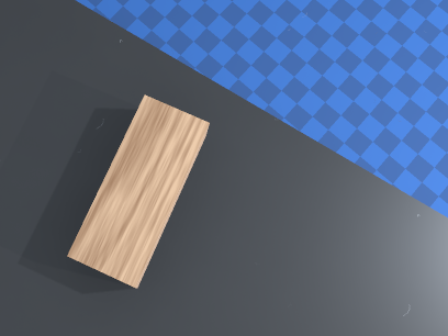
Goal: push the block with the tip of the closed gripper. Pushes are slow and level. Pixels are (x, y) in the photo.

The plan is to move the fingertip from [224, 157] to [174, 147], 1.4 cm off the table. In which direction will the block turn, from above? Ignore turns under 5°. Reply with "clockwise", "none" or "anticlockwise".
anticlockwise
